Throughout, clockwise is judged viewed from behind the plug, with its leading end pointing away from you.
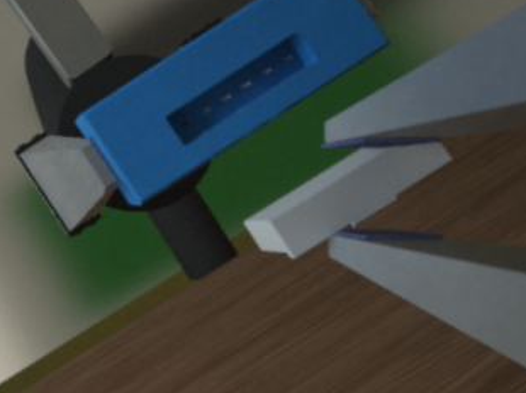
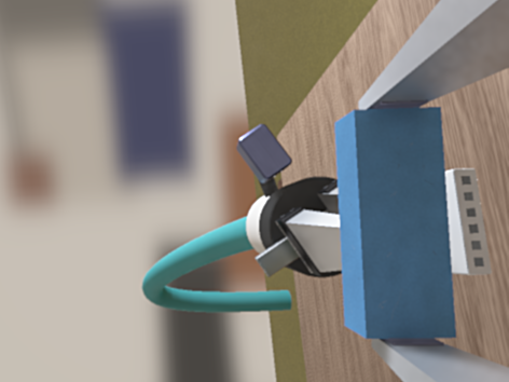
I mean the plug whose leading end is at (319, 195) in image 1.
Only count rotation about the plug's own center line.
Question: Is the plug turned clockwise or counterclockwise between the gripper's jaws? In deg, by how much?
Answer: 31° counterclockwise
